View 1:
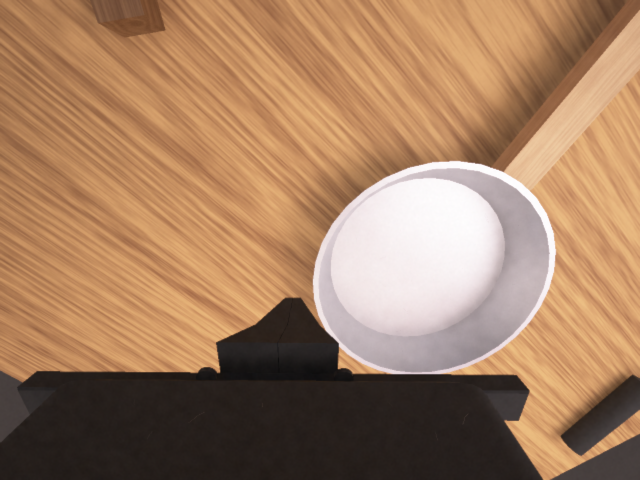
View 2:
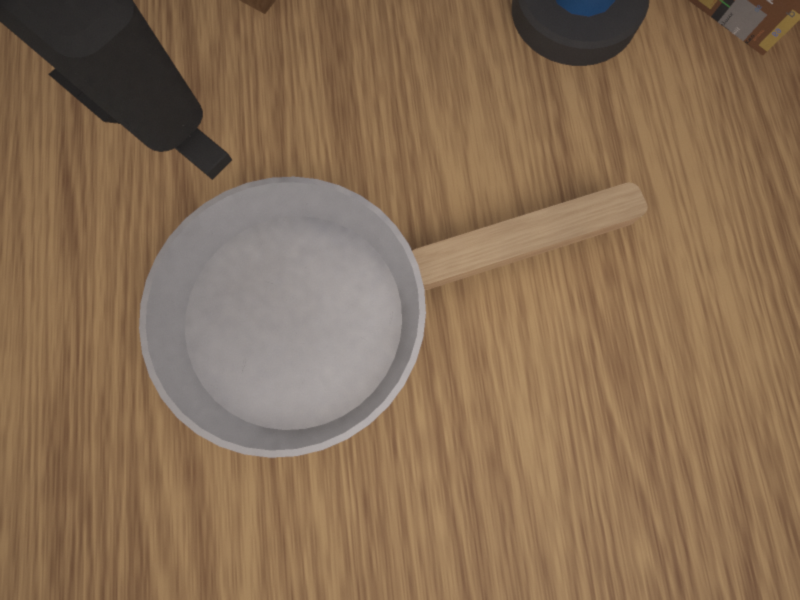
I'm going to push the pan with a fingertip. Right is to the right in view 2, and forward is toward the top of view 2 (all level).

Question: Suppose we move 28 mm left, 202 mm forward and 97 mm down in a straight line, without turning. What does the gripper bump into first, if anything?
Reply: The table
